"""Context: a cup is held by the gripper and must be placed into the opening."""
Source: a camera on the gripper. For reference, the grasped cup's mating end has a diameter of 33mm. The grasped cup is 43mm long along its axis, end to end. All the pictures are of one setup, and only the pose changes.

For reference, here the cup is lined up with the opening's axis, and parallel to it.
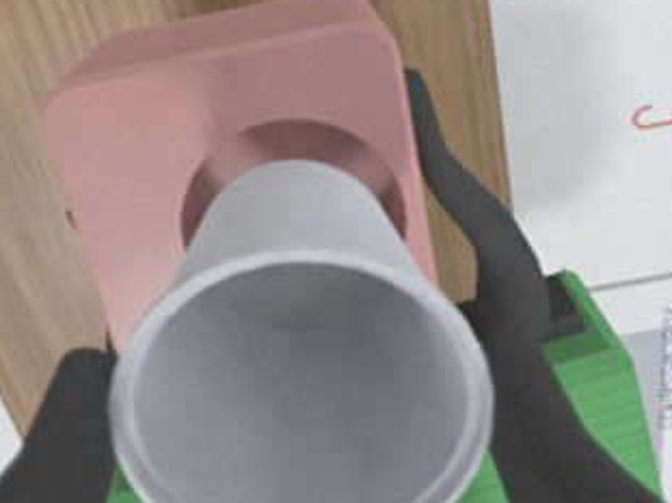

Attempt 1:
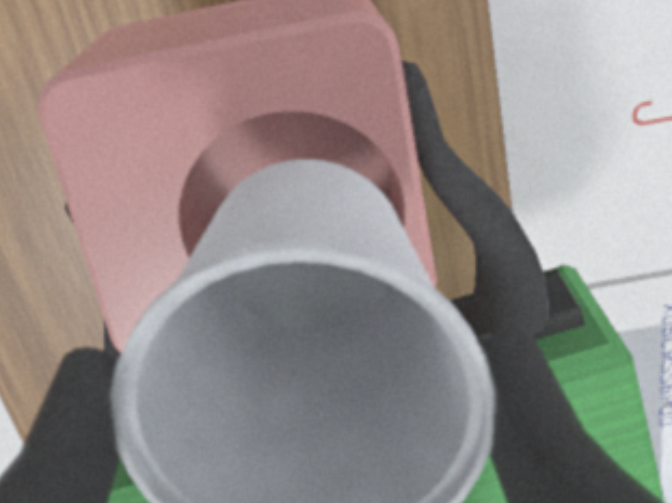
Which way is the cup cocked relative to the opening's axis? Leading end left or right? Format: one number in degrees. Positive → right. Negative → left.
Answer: 2.6
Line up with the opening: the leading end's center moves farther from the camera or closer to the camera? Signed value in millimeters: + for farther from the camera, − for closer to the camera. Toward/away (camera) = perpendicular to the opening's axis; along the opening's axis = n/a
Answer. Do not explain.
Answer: -1
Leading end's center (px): (306, 249)
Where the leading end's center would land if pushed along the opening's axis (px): (304, 225)
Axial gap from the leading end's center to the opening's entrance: 9 mm

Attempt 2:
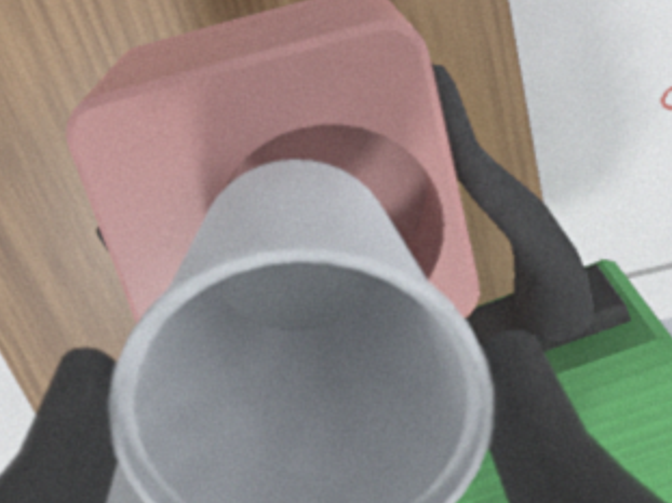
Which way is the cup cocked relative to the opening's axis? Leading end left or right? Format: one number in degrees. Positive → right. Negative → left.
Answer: 0.2
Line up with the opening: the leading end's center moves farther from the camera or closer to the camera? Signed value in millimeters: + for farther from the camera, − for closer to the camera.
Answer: 1
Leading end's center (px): (295, 249)
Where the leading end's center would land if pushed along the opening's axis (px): (295, 234)
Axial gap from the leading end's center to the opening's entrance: 6 mm

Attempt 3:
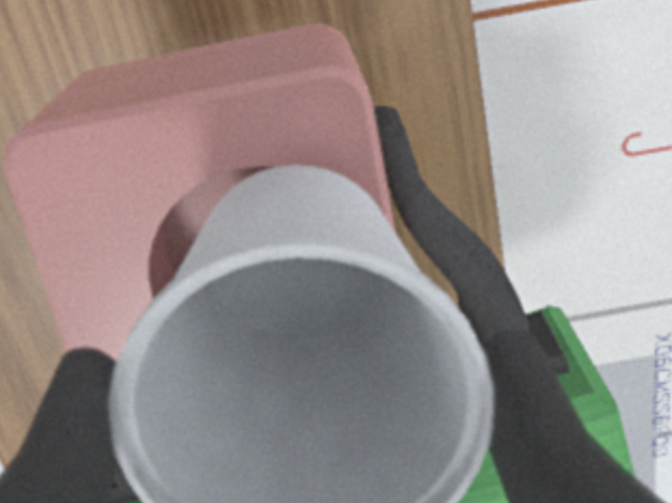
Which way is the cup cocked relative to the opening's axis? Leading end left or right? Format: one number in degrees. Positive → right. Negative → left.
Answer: 0.3
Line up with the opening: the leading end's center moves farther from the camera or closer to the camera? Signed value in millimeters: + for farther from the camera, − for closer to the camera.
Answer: 6
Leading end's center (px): (296, 255)
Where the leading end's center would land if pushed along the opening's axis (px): (295, 247)
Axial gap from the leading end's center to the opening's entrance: 3 mm

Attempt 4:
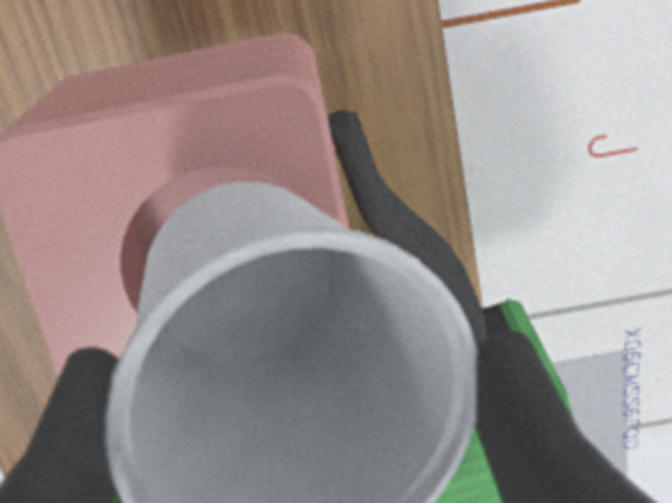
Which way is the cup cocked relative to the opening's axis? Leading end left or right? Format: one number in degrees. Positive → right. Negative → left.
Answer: -11.6
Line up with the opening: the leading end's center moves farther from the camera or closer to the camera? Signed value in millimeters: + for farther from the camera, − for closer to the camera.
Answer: 7
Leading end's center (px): (242, 274)
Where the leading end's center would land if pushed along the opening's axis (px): (246, 237)
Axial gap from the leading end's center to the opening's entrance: 14 mm

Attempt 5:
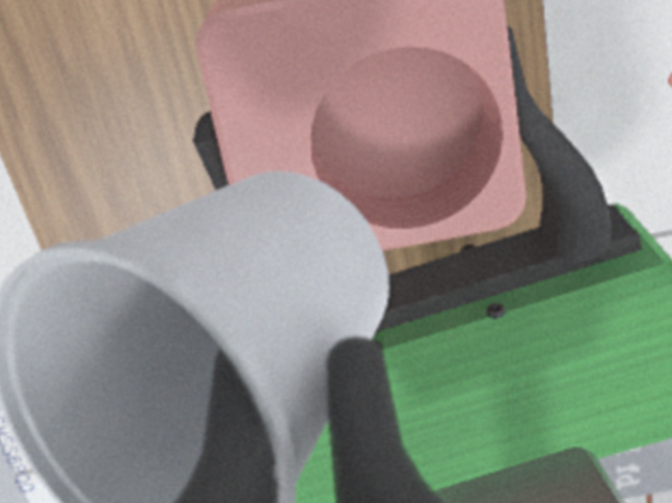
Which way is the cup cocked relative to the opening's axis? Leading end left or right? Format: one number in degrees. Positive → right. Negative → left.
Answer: 28.7
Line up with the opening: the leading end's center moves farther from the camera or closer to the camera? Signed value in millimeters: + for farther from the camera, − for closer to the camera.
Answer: -1
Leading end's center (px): (295, 264)
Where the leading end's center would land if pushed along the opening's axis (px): (291, 173)
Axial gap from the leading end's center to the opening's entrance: 41 mm
